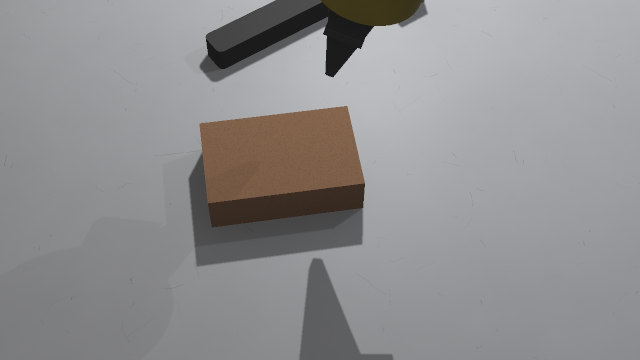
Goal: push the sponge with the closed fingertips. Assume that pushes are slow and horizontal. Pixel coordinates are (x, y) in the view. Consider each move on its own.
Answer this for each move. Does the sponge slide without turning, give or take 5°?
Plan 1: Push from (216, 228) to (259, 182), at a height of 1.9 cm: No.
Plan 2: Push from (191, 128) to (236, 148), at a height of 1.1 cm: No.
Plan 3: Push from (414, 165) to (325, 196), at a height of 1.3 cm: No.
